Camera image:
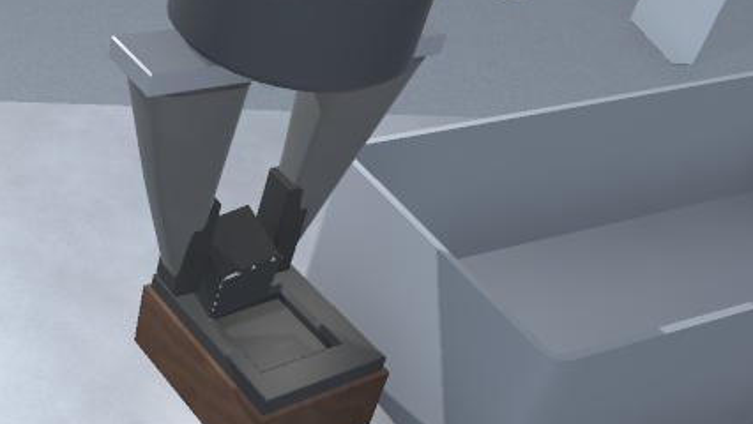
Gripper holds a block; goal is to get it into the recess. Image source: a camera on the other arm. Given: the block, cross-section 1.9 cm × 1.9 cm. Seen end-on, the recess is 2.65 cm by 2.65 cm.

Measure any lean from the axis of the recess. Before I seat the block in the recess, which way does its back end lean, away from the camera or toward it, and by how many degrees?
Toward the camera, by 20 degrees.

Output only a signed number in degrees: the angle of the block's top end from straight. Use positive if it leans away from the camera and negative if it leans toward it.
-20

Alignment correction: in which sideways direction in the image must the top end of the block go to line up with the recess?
Left

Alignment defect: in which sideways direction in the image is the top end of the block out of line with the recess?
Right

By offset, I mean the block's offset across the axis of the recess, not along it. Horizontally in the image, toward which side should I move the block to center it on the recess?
The right.

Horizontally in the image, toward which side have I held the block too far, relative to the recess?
The left.

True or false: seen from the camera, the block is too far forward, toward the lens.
False

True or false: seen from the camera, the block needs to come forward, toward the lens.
True
